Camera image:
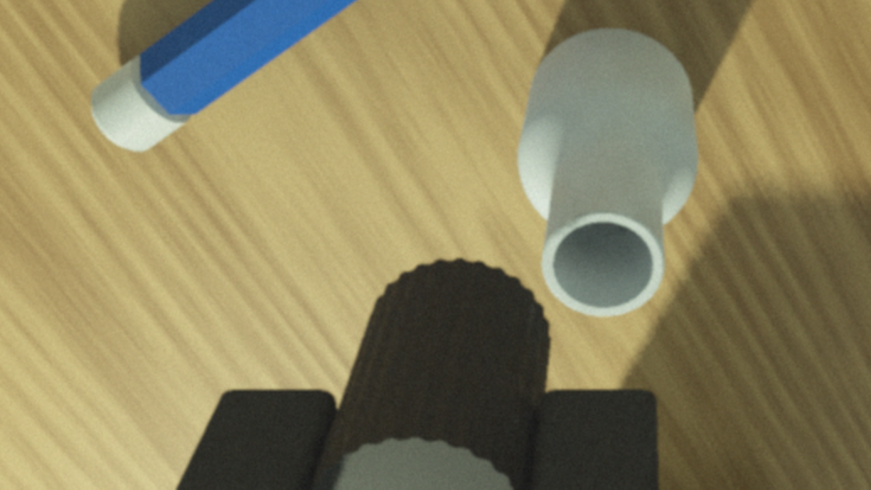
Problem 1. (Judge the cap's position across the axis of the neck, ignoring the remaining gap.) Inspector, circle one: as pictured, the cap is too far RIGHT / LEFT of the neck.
Left
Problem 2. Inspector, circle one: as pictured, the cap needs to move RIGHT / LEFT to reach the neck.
Right
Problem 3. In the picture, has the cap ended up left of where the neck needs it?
Yes
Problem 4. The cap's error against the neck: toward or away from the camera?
Away
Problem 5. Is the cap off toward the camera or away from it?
away
